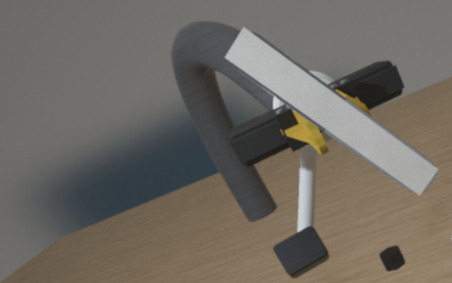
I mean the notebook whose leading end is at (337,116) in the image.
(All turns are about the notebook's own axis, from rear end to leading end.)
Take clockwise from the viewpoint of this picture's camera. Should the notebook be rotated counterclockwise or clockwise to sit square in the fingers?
Clockwise

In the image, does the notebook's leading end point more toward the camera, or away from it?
Toward

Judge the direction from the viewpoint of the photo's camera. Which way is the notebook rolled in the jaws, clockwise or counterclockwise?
Counterclockwise

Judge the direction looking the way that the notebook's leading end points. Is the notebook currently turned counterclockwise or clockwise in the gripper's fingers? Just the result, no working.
Clockwise
